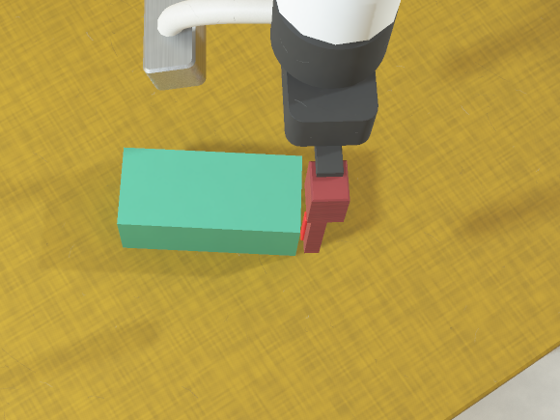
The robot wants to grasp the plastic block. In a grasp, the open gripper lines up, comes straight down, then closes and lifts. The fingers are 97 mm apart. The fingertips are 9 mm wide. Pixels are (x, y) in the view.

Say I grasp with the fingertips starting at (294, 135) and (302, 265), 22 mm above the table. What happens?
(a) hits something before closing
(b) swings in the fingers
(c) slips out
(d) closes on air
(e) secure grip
e
